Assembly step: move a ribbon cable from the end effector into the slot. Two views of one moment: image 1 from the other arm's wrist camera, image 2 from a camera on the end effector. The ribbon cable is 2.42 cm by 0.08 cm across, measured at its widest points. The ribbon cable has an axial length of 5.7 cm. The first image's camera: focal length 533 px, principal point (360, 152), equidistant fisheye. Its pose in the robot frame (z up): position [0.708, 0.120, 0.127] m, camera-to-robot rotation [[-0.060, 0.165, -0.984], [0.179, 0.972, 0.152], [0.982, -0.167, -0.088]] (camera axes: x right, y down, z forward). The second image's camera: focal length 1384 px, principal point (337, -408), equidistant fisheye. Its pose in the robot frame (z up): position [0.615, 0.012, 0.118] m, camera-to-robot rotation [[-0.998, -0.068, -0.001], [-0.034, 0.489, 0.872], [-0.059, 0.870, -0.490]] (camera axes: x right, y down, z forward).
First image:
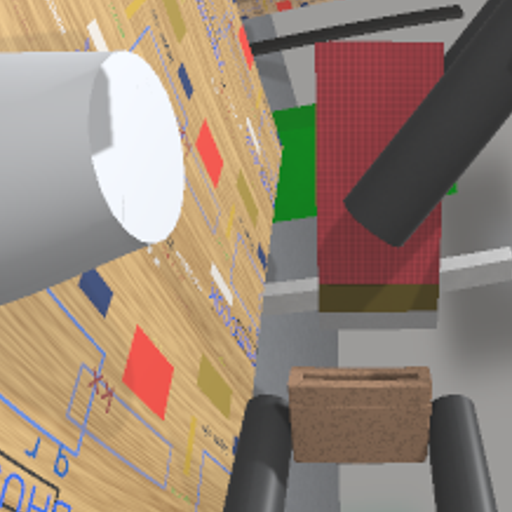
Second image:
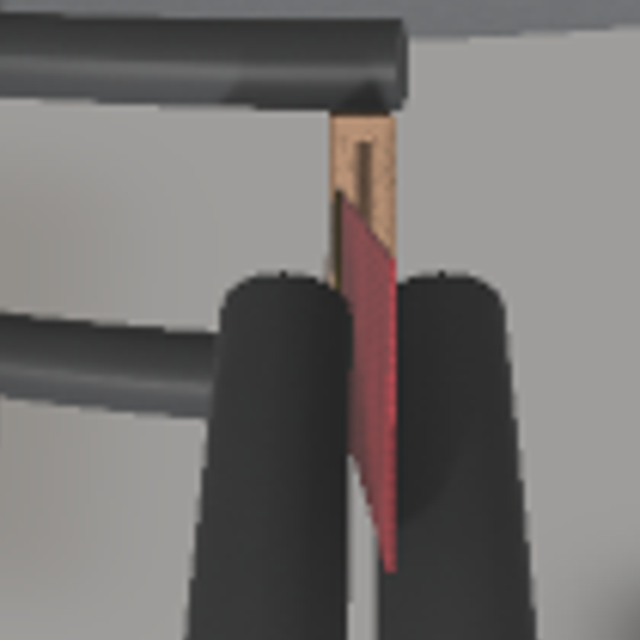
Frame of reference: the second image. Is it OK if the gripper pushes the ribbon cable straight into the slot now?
Not yet. Swing the ribbon cable's rear end 2.6° left, pivoting on its leading end. Shift the ribbon cable 3.7 mm right and 3.7 mm up in the image. Then push it straight in.
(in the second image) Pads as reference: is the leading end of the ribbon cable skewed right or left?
Left
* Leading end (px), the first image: (378, 328)
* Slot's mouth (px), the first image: (360, 377)
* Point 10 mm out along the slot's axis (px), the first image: (360, 339)
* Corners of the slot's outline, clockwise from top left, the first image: (303, 373), (416, 373), (417, 378), (302, 378)
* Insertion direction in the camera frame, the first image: [0.00, 0.99, 0.17]
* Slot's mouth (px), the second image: (364, 242)
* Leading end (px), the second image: (336, 291)
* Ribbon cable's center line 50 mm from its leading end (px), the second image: (381, 396)
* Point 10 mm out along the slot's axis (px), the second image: (367, 253)
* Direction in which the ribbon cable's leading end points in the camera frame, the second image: [-0.07, 0.32, 0.94]
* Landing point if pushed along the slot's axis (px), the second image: (334, 272)
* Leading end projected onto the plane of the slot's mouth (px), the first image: (377, 386)
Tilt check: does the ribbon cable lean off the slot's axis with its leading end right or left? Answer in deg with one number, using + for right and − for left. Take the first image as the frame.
0.1
